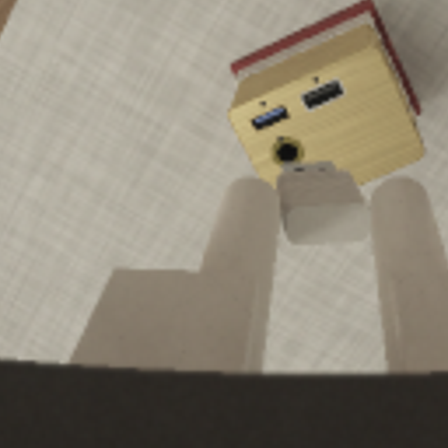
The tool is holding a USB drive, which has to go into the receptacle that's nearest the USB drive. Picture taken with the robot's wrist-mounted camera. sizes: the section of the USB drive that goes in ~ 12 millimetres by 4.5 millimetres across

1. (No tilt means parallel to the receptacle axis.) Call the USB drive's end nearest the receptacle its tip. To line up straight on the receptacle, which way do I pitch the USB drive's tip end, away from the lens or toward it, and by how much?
Toward the lens, 4°
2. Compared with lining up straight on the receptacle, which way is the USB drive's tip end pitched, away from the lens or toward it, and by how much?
Away from the lens, 4°
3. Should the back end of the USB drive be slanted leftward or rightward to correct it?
It should be slanted leftward.
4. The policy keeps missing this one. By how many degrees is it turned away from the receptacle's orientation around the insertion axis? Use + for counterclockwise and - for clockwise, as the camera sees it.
-25°
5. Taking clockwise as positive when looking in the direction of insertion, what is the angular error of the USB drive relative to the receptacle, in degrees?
25°
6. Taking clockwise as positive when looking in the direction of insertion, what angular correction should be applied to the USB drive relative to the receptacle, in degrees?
-25°
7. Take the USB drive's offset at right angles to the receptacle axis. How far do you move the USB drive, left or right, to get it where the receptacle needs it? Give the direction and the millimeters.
3.4 mm right
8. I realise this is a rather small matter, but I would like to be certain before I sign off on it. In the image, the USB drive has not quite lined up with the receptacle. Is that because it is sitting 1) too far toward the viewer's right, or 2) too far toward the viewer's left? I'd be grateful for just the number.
2
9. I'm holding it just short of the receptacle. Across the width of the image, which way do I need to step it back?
To the right.
